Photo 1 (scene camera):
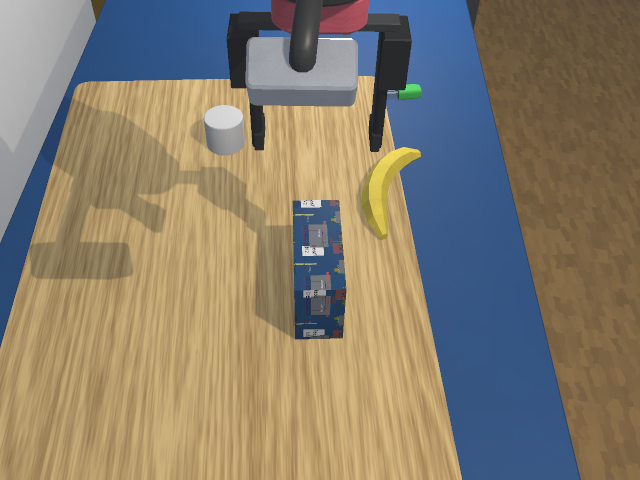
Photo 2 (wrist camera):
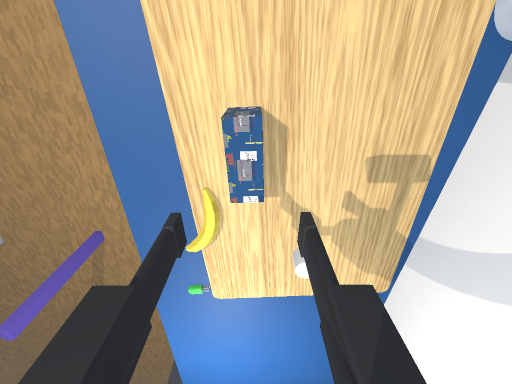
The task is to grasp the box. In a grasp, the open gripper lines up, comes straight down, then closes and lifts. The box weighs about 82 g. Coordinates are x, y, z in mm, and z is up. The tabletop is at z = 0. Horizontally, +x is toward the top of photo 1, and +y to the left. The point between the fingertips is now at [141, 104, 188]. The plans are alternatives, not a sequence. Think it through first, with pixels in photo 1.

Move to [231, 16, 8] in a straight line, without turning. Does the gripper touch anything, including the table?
Path of the gripper's tip: [317, 140] to [400, 219]
Height above the table: 188 mm to 8 mm
After 142 mm, a finger hits the box at [327, 205].
Answer: Yes.

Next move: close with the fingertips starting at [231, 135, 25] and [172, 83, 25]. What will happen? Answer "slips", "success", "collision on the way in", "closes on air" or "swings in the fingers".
Open fingertips: [284, 206] and [336, 251]
Their height above the table: 25 mm
Way in: a finger hits the box at [329, 224].
Answer: collision on the way in

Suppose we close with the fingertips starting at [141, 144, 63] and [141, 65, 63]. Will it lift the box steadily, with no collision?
Open fingertips: [270, 248] and [359, 249]
Their height above the table: 63 mm
Way in: clear.
The fingers overlap it by 9 mm from their tips.
Width at the pads: 43 mm
Once gripped, the pads press on it head-on.
Weight: about 82 g
Center of mass: [317, 268], 1 mm horizontally from the middle of where it's gripped
The pads can hold that.
Answer: Yes

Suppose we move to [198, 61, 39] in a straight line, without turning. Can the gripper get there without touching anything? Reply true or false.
Path of the gripper's tip: [317, 140] to [359, 221]
Height above the table: 188 mm to 39 mm
After 130 mm, a finger hits the box at [302, 216].
Answer: false

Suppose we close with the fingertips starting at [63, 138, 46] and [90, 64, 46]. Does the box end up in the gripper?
Open fingertips: [273, 333] and [361, 308]
Their height above the table: 46 mm
Way in: clear.
The fingers overlap it by 27 mm from their tips.
They only catch its edge, so the first finger pushes it aside.
Answer: No.

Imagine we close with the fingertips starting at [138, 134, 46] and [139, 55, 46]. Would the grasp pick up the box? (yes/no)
Open fingertips: [281, 264] and [368, 263]
Their height above the table: 46 mm
Way in: clear.
The fingers overlap it by 27 mm from their tips.
Width at the pads: 43 mm
Once gripped, the pads press on it head-on.
Weight: about 82 g
Center of mass: [317, 268], 3 mm horizontally from the middle of where it's gripped
The pads can hold that.
Answer: yes

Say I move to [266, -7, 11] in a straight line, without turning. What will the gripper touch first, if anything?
Path of the gripper's tip: [317, 140] to [419, 193]
Height above the table: 188 mm to 11 mm
After 228 mm, a finger hits the banana at [375, 182].
Answer: The banana

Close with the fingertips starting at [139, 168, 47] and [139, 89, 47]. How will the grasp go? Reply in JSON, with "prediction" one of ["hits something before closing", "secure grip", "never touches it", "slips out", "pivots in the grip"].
Open fingertips: [244, 261] and [331, 262]
Their height above the table: 47 mm
Way in: a finger hits the box at [333, 255].
Answer: {"prediction": "hits something before closing"}
